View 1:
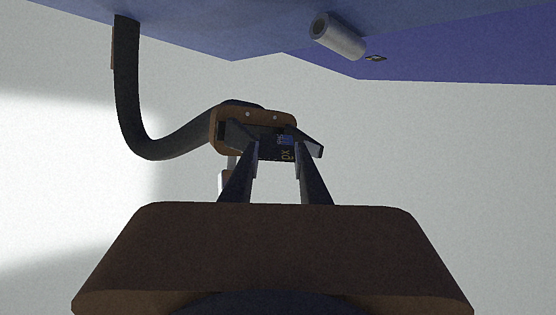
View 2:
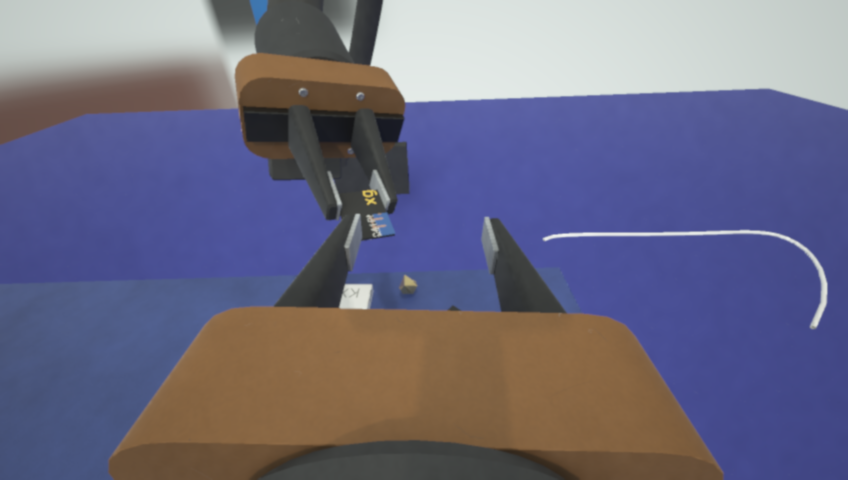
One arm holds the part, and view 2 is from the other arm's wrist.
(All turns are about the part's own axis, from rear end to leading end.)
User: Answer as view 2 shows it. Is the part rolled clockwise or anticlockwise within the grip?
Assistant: Anticlockwise
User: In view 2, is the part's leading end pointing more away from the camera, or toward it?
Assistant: Toward
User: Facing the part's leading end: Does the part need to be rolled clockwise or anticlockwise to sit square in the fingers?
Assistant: Clockwise
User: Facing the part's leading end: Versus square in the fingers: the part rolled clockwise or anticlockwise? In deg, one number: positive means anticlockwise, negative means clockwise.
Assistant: +4
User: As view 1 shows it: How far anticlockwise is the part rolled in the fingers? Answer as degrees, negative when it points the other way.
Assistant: -4
